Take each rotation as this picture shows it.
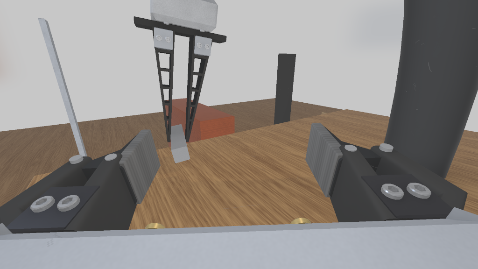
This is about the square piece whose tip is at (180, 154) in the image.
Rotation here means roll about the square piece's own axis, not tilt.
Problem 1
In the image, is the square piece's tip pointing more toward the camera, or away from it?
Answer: toward
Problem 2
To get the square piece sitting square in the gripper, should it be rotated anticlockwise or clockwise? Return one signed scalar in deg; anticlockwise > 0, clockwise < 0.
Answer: -17
